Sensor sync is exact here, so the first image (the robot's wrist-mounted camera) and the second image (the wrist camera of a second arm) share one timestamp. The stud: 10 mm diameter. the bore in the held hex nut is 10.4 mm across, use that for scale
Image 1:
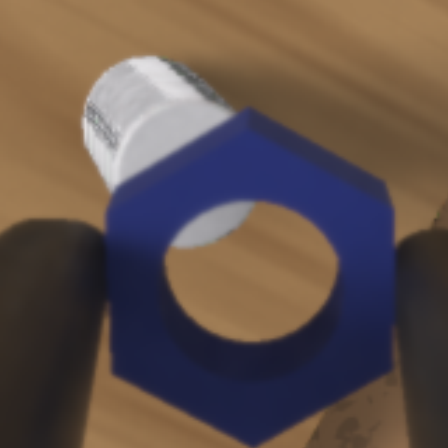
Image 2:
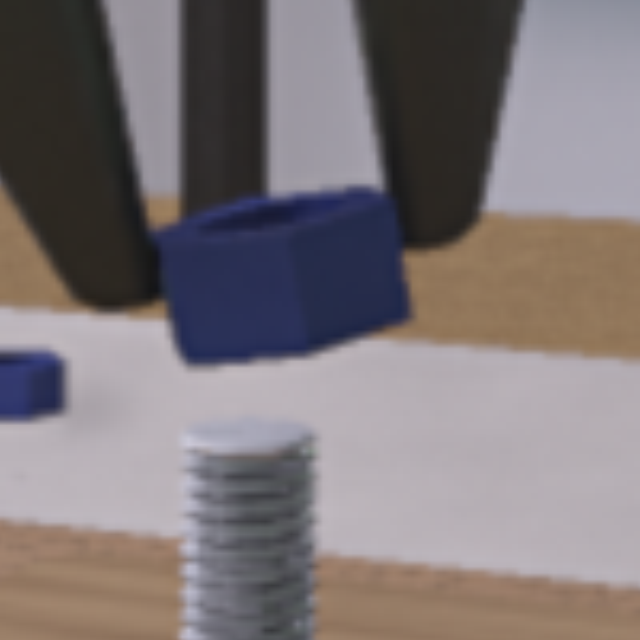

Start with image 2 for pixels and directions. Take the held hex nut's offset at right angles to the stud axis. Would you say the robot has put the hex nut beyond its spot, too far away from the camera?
No
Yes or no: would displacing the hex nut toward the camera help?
No
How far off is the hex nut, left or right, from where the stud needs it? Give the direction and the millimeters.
3 mm right
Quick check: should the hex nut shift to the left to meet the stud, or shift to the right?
It should shift to the left.
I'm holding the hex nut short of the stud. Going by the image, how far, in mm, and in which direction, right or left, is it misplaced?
3 mm, right
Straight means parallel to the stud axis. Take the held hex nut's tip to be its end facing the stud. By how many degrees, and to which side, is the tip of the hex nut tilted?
11° to the right
